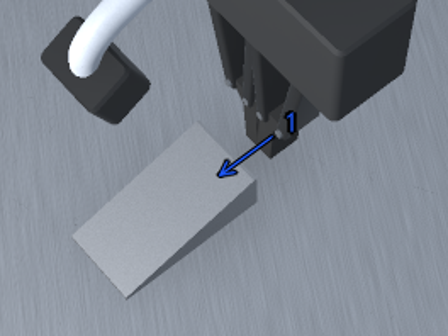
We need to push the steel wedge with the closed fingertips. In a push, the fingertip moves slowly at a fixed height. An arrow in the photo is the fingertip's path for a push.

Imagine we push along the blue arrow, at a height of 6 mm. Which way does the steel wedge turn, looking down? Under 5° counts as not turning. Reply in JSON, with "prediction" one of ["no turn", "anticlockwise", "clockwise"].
{"prediction": "no turn"}
